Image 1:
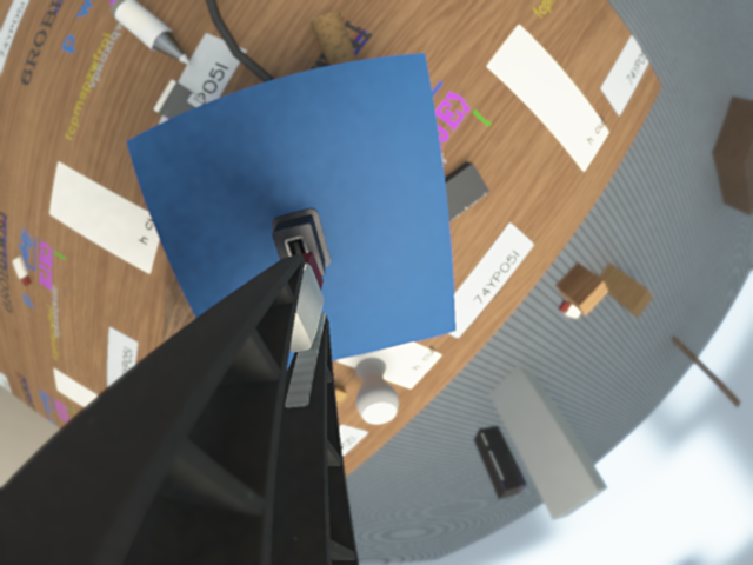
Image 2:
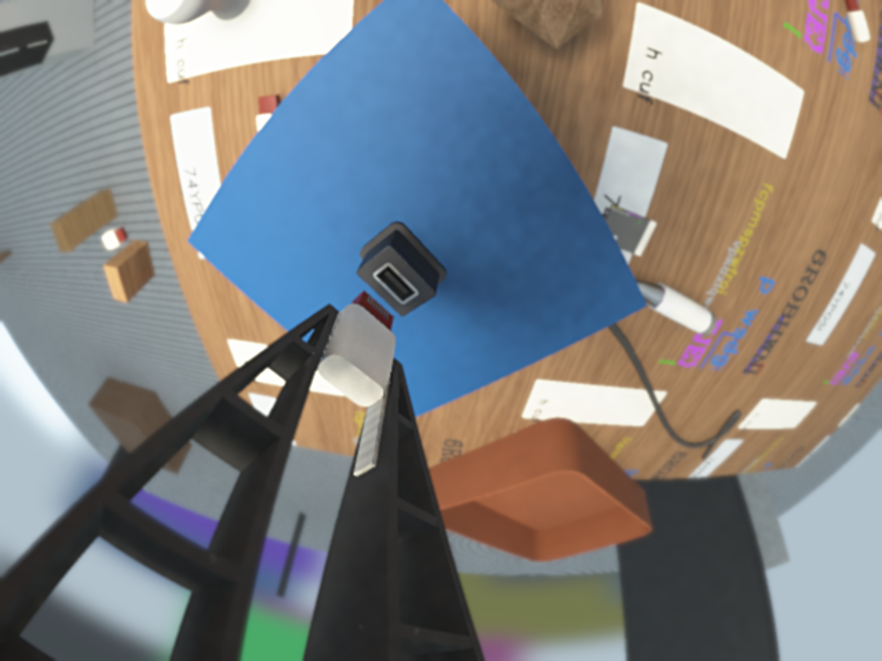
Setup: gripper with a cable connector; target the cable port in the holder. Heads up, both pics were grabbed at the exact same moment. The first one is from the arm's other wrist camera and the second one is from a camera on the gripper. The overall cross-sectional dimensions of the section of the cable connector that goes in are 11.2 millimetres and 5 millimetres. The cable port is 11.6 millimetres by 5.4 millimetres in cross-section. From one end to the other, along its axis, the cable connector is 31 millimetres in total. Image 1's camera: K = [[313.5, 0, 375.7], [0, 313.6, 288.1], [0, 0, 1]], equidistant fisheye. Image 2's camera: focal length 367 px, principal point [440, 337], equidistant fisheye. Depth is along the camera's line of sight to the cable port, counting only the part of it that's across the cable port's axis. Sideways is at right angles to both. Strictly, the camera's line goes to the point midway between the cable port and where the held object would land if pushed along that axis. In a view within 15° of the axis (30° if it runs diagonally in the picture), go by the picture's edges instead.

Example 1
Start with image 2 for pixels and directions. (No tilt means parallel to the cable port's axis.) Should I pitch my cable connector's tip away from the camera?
No.
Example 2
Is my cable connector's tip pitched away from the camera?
Yes.
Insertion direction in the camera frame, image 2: [0.09, -0.65, 0.75]
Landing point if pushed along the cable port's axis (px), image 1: [312, 255]
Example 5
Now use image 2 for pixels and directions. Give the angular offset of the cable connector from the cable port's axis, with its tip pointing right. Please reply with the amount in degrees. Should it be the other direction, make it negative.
-1.8
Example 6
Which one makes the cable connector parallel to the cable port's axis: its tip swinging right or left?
Right
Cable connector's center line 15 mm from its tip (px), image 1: [301, 294]
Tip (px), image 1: [311, 267]
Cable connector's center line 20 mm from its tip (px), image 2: [359, 351]
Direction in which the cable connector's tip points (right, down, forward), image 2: [0.00, -0.55, 0.84]
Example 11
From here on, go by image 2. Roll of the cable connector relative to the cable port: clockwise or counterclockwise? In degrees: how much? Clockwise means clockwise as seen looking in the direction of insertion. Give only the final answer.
Counterclockwise, 3.3°
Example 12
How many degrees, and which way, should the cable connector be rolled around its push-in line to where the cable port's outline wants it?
3.3° clockwise.
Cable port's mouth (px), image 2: [395, 284]
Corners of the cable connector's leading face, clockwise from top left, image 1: [298, 254], [312, 250], [323, 280], [309, 283]
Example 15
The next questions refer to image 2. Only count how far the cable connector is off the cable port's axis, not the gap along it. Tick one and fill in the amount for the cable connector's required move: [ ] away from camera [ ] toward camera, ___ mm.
Toward camera, 3 mm
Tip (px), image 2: [373, 308]
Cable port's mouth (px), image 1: [298, 254]
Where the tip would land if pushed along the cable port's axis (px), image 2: [381, 288]
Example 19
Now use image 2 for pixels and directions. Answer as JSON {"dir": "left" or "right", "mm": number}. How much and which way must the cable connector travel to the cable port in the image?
{"dir": "right", "mm": 3}
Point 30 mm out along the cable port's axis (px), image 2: [371, 356]
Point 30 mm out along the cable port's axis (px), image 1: [290, 298]
